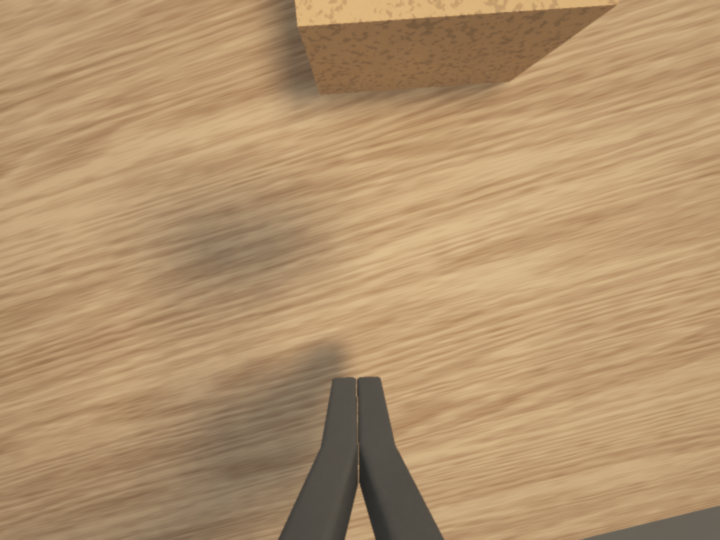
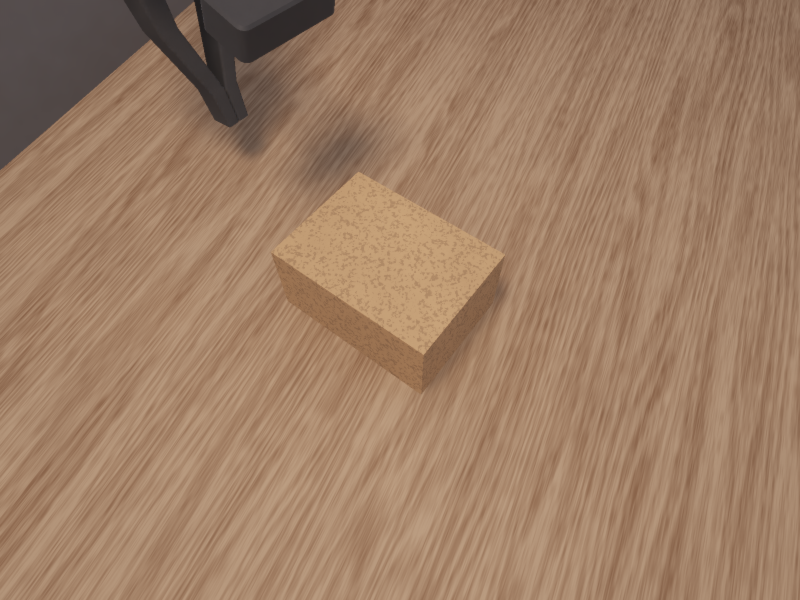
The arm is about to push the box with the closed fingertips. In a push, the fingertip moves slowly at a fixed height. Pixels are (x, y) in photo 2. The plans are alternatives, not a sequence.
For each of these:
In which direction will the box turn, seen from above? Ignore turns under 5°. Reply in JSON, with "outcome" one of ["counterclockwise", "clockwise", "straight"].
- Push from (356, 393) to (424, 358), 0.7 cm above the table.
{"outcome": "counterclockwise"}
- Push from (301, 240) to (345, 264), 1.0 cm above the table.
{"outcome": "straight"}
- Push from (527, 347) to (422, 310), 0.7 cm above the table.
{"outcome": "straight"}
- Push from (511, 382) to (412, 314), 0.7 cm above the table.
{"outcome": "straight"}
